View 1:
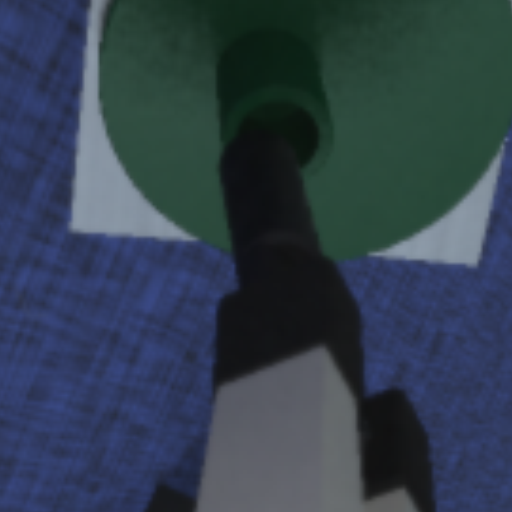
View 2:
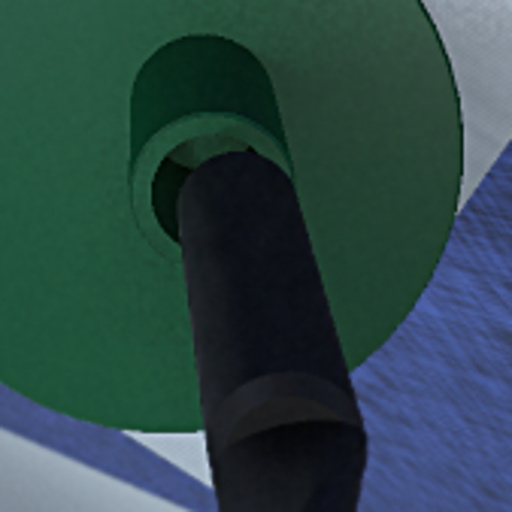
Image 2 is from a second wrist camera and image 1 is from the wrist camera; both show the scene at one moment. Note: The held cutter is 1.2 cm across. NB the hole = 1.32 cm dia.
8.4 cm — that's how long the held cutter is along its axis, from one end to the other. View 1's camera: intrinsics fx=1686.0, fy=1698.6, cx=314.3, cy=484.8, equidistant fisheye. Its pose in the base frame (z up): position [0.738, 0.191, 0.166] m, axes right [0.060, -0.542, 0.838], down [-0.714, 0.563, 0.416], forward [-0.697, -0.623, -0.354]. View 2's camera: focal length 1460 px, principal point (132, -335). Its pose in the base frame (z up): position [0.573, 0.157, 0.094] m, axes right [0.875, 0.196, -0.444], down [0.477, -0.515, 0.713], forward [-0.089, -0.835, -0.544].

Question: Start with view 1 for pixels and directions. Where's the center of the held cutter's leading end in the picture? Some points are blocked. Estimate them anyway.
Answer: (257, 163)

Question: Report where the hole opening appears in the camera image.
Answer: (277, 139)

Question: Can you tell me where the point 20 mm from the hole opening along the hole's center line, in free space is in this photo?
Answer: (287, 197)

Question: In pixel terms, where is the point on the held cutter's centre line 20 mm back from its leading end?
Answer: (269, 219)

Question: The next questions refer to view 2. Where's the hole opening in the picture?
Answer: (213, 194)

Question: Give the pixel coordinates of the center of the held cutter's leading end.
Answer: (236, 202)

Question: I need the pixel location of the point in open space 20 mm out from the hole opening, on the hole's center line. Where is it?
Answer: (224, 291)

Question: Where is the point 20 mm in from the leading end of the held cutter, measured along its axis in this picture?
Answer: (260, 318)

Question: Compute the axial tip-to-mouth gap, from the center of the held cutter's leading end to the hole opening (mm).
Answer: 8.9

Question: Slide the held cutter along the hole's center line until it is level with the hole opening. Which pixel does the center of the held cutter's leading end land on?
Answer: (230, 164)

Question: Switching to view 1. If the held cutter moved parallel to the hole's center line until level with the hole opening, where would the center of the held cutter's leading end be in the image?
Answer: (253, 138)

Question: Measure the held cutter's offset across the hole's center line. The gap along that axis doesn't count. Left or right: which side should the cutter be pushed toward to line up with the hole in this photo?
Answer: right

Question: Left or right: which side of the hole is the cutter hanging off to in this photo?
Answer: left

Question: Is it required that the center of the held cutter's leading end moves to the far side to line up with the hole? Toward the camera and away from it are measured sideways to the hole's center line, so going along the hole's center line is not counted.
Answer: yes

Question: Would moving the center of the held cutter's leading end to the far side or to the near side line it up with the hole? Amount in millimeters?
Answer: 0.7 mm to the far side

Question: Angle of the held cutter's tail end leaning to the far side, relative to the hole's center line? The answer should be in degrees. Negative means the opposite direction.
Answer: -3

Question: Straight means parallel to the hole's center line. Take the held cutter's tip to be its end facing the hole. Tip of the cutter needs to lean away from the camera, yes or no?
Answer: No

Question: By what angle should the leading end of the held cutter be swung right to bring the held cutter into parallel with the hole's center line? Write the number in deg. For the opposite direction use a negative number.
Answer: 2

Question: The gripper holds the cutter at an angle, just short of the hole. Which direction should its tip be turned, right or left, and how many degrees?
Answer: Right, 2 degrees

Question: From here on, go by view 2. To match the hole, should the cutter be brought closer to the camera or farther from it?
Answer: Farther

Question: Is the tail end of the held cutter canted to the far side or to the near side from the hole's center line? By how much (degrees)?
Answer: 3° to the far side

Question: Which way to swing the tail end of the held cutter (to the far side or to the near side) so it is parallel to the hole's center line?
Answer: near side
